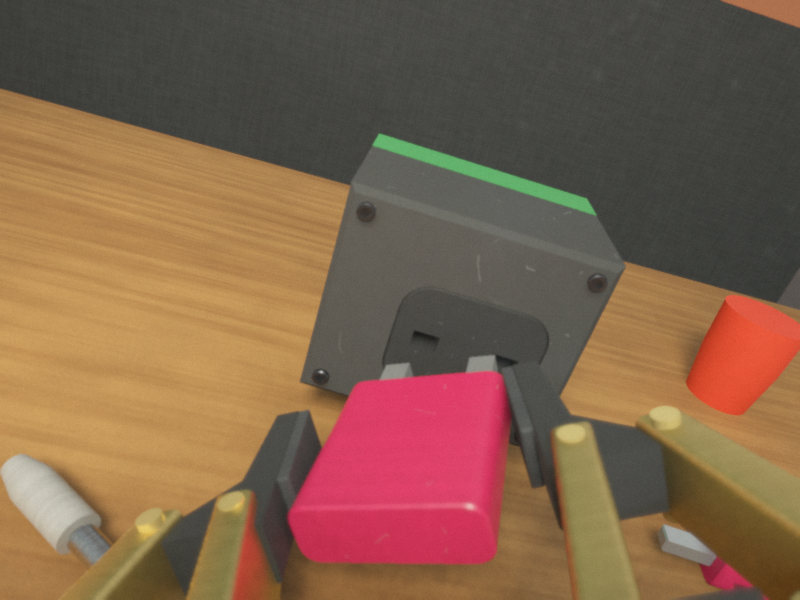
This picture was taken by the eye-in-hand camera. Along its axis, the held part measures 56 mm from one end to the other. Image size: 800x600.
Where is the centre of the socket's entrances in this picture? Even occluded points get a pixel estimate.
(463, 353)
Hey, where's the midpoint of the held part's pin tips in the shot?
(441, 365)
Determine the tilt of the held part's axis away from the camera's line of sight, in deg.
33.5°
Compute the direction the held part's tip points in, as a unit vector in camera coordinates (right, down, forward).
[0.22, -0.44, 0.87]
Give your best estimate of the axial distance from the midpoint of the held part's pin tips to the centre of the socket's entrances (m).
0.0090 m
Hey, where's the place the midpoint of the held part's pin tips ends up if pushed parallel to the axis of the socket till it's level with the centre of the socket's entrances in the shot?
(442, 347)
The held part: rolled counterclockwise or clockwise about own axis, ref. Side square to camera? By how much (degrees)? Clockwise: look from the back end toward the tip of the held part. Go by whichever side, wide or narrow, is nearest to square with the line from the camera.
counterclockwise, 26.8°
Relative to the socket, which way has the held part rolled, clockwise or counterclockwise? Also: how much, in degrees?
counterclockwise, 30.1°
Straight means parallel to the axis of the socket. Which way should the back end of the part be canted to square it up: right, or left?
It should be canted right.
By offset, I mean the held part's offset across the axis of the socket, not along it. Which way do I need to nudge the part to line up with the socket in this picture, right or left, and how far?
Right, 5.7 mm
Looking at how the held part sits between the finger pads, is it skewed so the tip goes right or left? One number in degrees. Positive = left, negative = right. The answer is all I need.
-13.2
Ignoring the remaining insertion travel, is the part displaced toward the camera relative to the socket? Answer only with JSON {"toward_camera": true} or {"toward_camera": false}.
{"toward_camera": true}
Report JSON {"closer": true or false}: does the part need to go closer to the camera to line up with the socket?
{"closer": false}
